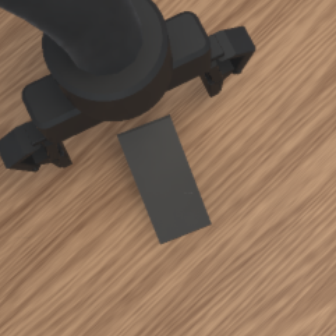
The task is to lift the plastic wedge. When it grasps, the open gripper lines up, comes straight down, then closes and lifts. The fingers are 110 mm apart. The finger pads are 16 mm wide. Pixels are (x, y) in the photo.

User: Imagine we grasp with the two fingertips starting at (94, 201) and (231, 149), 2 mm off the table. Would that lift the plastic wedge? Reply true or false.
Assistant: true
